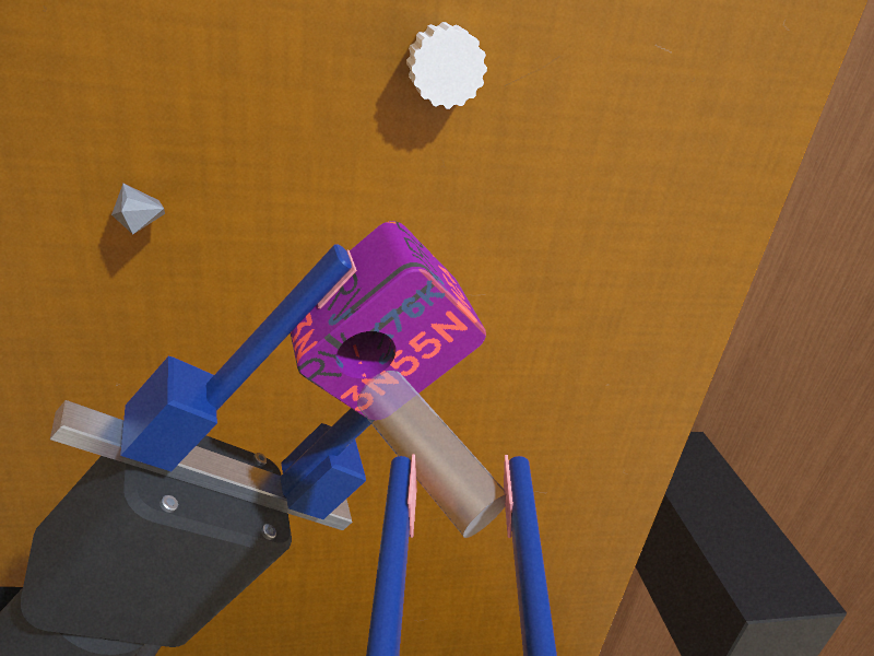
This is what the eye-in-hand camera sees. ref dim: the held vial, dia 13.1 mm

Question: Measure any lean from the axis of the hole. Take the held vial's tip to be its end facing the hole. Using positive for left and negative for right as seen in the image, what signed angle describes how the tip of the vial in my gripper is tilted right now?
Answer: 19.1°

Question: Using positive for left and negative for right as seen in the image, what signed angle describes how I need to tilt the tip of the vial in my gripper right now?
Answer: -19.1°

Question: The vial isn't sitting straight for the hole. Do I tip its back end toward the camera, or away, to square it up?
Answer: Toward

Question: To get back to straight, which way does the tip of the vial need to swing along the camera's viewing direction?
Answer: Away from the camera
